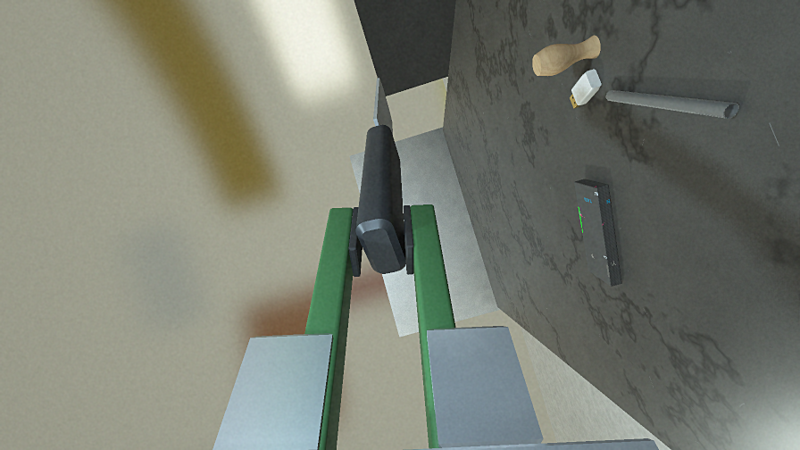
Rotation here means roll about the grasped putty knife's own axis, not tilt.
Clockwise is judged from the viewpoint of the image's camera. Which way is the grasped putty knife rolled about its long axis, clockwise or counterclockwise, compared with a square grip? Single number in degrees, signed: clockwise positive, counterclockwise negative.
-14
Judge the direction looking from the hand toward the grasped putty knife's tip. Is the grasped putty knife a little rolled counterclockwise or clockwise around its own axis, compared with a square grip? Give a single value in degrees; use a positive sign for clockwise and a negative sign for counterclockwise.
-14
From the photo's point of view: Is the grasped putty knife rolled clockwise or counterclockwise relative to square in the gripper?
Counterclockwise
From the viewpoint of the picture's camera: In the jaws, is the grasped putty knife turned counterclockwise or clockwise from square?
Counterclockwise
